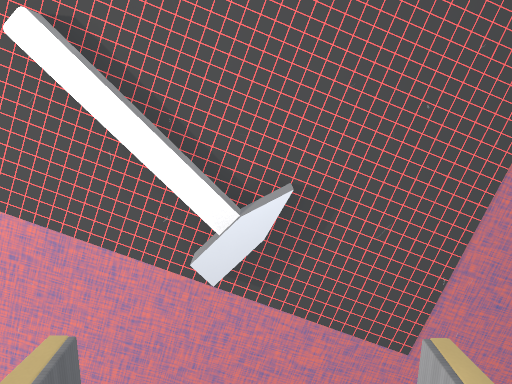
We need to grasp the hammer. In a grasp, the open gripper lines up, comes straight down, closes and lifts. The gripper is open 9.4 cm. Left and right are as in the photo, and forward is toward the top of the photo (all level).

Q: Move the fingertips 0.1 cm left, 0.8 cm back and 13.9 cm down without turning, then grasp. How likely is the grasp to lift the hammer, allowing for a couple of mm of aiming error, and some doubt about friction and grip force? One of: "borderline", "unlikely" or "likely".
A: borderline

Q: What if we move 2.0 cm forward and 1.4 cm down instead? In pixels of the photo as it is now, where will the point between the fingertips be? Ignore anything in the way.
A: (250, 271)

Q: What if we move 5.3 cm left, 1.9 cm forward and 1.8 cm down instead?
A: (77, 269)

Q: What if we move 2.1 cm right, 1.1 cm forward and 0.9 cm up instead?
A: (334, 342)

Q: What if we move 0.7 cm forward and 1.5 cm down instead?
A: (250, 309)
